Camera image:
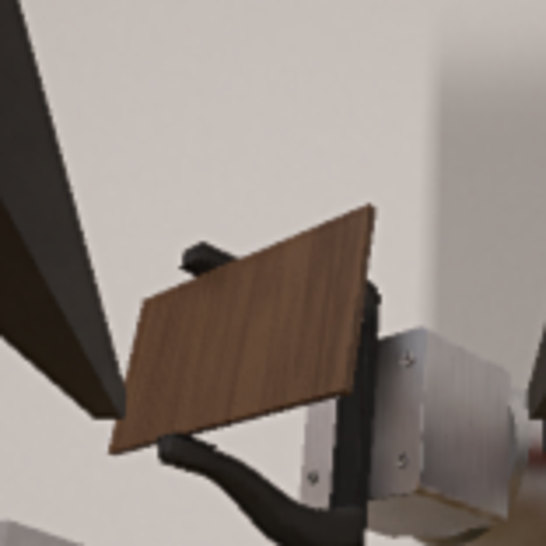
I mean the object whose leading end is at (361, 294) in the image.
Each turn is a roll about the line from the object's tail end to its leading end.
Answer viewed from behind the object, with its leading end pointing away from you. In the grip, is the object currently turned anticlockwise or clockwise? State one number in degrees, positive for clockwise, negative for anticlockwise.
-5
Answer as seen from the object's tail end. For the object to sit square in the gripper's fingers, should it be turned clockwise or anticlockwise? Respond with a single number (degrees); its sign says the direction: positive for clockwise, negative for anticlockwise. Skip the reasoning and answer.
5
